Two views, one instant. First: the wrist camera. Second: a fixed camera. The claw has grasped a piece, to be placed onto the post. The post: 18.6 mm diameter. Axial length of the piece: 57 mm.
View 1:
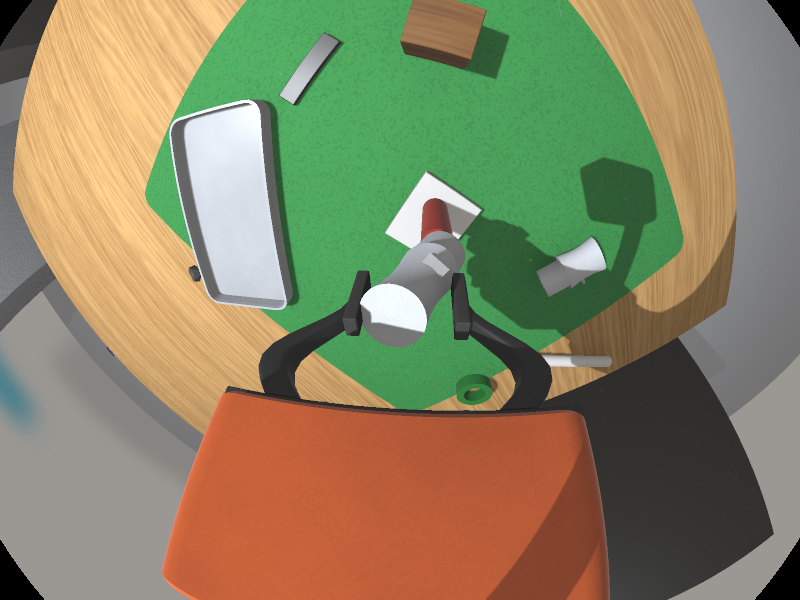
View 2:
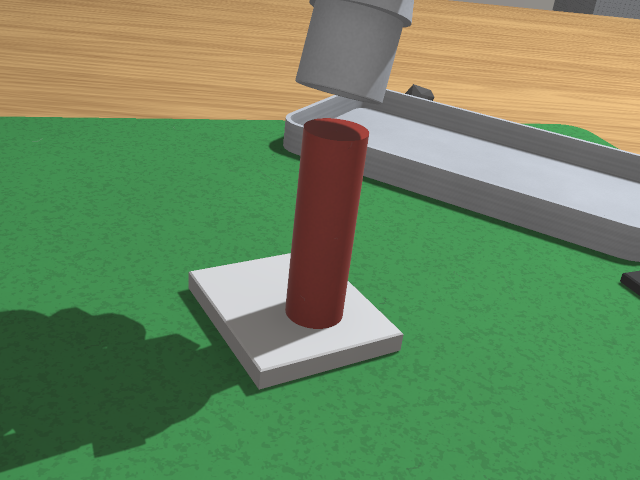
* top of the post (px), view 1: (437, 244)
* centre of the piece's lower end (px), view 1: (442, 253)
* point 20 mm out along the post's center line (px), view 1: (438, 261)
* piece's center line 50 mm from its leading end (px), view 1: (399, 307)
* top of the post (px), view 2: (336, 129)
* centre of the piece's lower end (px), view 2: (338, 93)
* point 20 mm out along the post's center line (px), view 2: (345, 58)
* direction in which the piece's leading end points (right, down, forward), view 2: [-0.25, 0.96, 0.13]
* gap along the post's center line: 11.0 mm
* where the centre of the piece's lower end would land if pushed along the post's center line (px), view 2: (333, 131)
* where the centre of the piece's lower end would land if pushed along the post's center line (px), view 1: (441, 244)
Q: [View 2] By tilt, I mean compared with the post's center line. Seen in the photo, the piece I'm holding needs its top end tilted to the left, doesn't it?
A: Yes
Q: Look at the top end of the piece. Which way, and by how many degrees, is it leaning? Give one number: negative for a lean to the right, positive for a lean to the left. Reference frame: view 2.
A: -7.9°
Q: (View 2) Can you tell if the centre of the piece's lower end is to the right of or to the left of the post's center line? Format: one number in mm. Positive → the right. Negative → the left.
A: -0.7
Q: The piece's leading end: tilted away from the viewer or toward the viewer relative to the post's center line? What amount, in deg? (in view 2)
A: toward, 19.9°
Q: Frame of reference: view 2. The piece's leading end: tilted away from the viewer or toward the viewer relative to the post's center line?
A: toward
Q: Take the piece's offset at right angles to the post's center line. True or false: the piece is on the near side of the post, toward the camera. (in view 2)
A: True
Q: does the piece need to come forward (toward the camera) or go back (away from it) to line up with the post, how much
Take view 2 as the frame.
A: back, 2.3 mm
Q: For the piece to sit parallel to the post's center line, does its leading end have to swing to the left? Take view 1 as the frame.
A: yes
